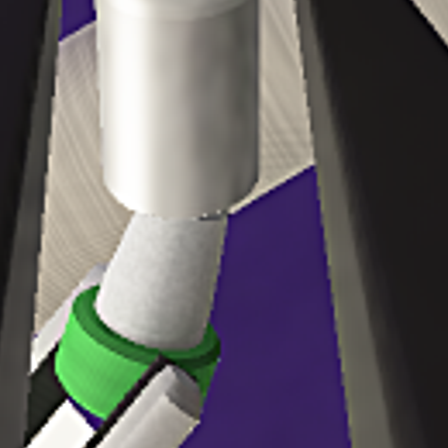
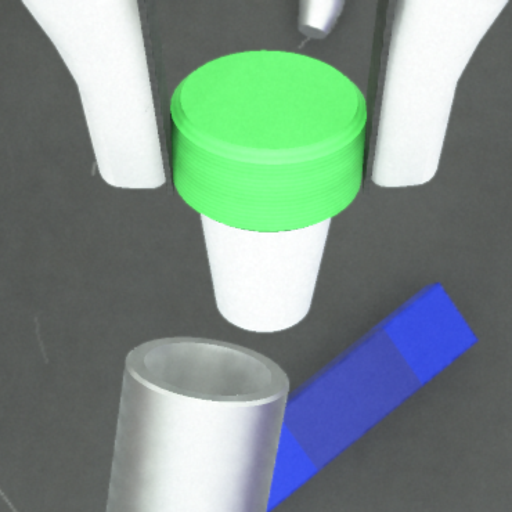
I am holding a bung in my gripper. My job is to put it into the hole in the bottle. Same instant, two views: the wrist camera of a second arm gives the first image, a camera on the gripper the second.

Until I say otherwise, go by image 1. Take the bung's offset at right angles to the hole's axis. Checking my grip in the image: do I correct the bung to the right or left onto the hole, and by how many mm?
Left, 0.7 mm

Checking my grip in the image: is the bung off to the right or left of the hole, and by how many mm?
Right, 0.7 mm

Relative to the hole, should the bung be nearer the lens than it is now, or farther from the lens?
Nearer

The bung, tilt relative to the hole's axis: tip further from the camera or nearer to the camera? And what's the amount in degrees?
further, 14°

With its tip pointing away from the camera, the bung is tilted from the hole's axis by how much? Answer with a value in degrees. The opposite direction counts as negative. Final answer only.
+14

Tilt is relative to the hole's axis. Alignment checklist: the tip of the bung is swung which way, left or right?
right
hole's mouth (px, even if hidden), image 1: (181, 171)
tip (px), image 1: (188, 199)
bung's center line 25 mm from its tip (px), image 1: (129, 381)
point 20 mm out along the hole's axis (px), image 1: (184, 306)
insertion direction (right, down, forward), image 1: [-0.01, -0.92, -0.39]
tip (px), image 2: (263, 299)
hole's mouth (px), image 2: (208, 368)
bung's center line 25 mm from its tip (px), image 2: (269, 106)
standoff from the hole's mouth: 8.1 mm
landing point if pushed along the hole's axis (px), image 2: (252, 366)
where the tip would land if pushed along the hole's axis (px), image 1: (187, 144)

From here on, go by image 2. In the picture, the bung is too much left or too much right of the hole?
Too much right
